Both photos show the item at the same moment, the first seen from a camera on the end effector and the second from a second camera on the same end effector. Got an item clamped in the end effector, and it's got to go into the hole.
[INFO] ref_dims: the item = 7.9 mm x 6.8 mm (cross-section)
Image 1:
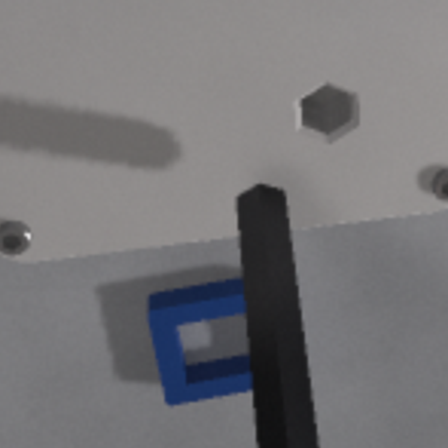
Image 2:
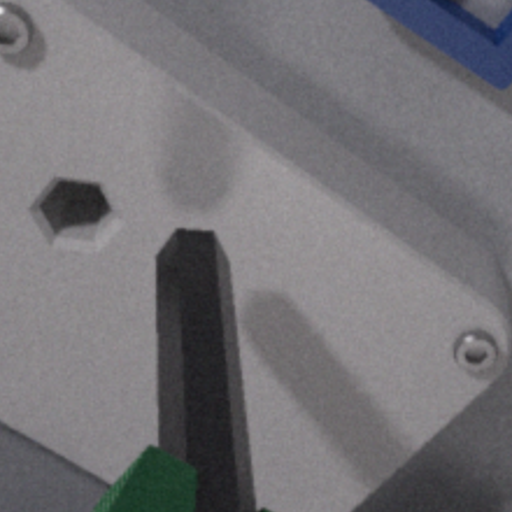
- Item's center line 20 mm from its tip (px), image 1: (274, 317)
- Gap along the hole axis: 7.7 mm
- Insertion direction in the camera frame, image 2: [0.00, -0.63, 0.78]
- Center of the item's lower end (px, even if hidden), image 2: (192, 257)
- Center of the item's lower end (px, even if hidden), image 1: (261, 201)
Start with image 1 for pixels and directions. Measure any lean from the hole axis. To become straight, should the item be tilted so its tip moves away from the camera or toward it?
It should be tilted so its tip moves away from the camera.
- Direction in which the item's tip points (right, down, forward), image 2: [-0.10, -0.52, 0.85]
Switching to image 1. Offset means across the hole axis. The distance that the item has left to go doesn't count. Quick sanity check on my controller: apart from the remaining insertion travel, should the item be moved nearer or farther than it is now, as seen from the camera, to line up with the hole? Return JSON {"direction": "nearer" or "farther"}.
{"direction": "nearer"}
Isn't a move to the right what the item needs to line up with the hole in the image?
Yes
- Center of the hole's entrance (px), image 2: (76, 215)
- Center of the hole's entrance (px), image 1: (327, 113)
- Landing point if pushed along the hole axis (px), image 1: (257, 169)
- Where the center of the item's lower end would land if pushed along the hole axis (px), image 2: (197, 219)
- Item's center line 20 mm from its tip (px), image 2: (198, 346)
